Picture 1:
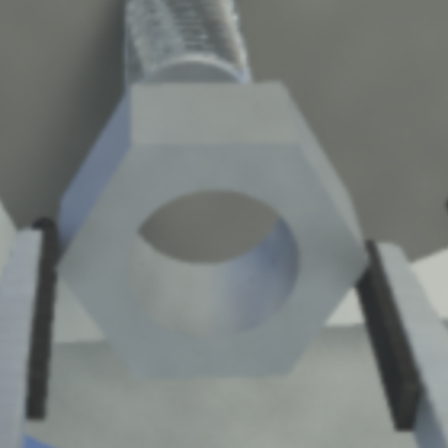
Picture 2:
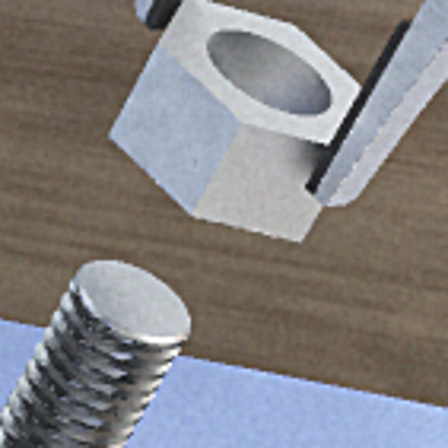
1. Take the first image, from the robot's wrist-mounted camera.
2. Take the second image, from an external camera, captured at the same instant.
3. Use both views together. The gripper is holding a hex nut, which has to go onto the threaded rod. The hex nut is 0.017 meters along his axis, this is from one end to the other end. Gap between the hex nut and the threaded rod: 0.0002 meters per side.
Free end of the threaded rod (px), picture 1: (191, 118)
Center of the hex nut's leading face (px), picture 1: (205, 196)
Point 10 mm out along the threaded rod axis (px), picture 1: (195, 148)
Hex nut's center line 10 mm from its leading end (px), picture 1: (209, 235)
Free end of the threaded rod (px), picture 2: (135, 298)
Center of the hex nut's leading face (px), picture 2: (217, 164)
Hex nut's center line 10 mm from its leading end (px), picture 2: (248, 110)
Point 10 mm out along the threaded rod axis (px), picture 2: (163, 247)
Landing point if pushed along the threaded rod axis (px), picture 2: (142, 300)
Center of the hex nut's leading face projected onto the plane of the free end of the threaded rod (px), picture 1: (195, 111)
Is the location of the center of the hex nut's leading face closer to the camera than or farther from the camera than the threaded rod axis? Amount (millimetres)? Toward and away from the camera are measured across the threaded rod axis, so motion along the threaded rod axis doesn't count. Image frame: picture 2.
0.7 mm farther
